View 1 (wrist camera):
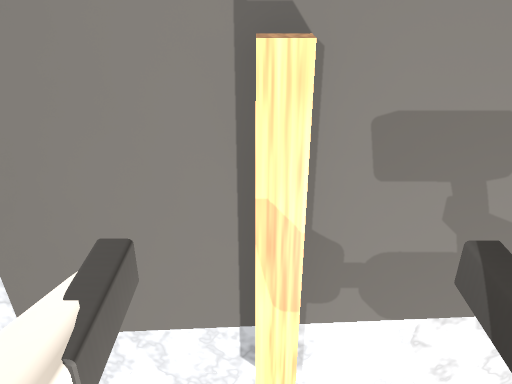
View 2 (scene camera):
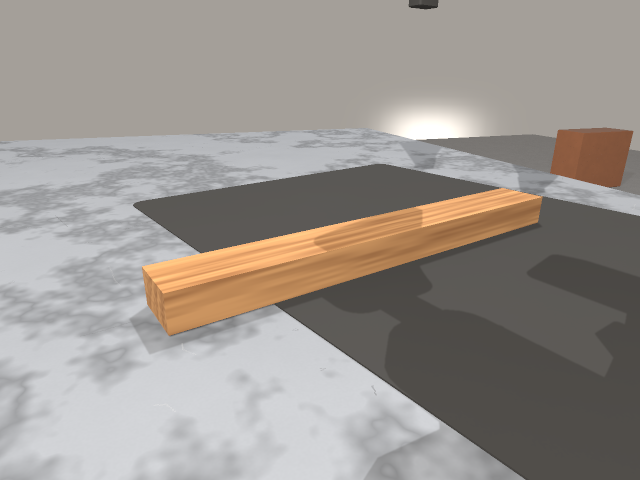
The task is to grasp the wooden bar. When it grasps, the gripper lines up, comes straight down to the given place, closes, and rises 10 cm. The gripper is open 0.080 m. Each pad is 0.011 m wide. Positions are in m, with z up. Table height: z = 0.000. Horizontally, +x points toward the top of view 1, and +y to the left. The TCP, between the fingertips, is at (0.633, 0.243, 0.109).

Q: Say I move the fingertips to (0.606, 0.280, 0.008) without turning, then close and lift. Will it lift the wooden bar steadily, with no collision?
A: No.
